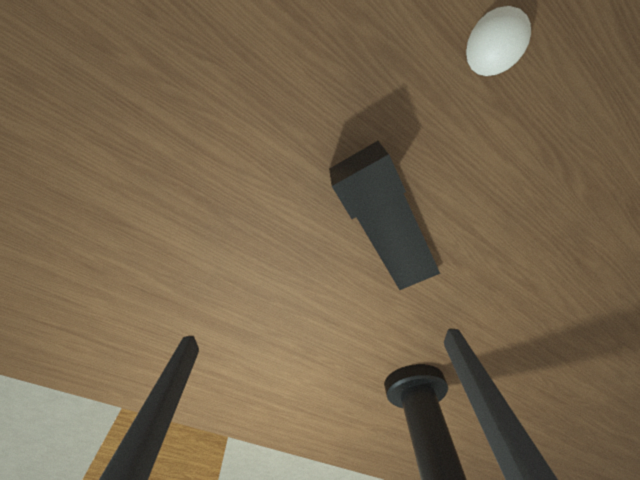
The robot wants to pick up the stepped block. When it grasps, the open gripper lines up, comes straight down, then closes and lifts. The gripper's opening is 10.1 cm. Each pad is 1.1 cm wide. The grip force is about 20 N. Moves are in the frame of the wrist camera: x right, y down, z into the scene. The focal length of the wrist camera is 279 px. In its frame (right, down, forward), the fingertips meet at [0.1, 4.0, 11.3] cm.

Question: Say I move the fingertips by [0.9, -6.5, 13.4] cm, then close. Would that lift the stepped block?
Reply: No.

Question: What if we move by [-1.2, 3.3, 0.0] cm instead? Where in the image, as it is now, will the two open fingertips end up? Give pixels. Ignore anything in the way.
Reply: [168, 424] and [417, 417]

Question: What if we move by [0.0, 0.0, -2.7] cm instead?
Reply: [159, 374] and [486, 365]

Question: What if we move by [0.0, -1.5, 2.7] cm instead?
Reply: [220, 292] and [421, 287]

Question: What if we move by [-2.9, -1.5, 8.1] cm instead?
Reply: [206, 277] and [351, 274]
